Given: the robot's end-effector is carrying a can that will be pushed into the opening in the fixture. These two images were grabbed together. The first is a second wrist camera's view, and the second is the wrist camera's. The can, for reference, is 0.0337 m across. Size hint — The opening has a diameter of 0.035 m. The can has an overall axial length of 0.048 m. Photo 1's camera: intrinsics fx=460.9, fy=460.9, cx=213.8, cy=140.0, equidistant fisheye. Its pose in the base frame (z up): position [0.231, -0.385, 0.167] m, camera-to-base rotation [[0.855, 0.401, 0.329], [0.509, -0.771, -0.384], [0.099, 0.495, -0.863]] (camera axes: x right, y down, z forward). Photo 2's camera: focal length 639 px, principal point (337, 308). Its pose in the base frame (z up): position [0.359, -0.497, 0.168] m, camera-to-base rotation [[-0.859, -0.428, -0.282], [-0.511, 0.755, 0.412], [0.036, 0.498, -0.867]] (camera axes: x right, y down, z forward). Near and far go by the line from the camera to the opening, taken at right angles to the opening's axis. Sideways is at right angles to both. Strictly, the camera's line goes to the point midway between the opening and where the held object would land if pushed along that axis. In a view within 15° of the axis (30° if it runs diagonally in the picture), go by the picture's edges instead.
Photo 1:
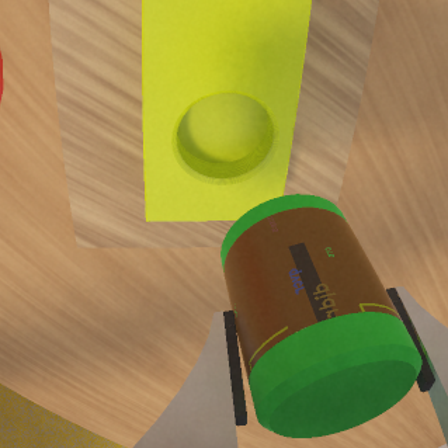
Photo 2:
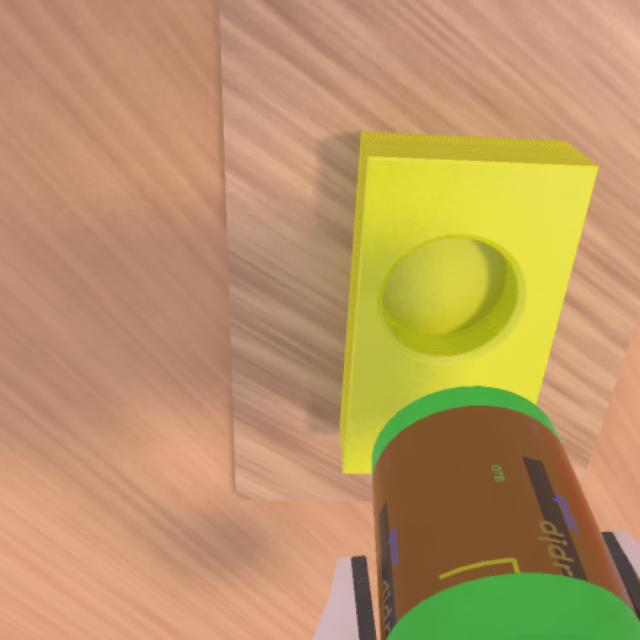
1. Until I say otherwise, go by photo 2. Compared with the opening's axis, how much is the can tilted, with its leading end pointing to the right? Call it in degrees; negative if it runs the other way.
2.3
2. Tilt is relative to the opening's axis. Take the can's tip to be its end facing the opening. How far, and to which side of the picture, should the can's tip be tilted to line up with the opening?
2.3° to the left
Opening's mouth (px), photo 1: (226, 140)
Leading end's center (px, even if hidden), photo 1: (283, 241)
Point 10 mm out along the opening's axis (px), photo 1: (229, 155)
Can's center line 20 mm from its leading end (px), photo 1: (305, 299)
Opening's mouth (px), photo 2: (451, 303)
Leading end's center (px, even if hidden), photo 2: (462, 453)
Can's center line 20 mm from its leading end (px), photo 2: (483, 542)
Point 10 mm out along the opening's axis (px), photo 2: (459, 323)
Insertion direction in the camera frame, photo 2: [-0.04, -0.50, 0.87]
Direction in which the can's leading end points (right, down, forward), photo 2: [0.01, -0.50, 0.87]
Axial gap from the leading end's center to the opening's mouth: 54.7 mm
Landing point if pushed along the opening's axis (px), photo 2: (419, 305)
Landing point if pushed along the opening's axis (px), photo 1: (249, 138)
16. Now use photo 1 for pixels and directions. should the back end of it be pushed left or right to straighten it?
left
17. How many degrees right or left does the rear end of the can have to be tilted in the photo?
2.4° left.
